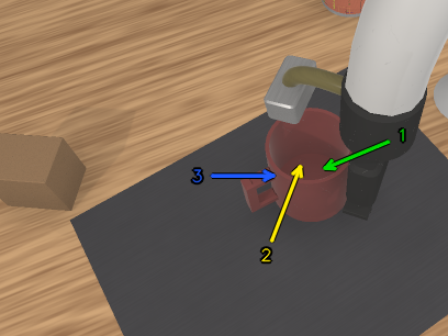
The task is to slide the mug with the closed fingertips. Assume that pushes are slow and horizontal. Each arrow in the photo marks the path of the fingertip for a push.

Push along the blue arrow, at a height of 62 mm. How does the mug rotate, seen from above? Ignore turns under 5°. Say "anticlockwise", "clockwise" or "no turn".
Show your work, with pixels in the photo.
The push goes from (212, 175) to (273, 175).
In the photo, it goes mostly right.
The center of mass is at (305, 172). Projected to the push's height, it's at (304, 157).
The push's line passes below the center of mass.
Pushing right, below the center of mass, turns it counterclockwise.
Answer: anticlockwise
